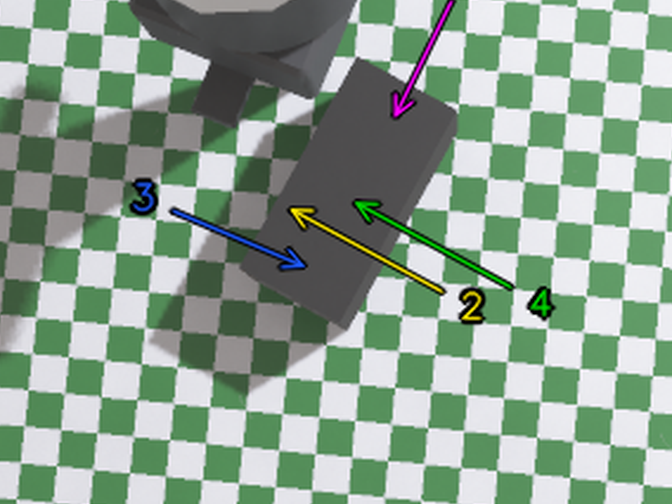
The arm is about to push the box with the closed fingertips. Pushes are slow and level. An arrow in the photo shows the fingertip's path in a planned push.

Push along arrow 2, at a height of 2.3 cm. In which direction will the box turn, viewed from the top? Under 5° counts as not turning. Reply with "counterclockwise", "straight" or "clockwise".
clockwise
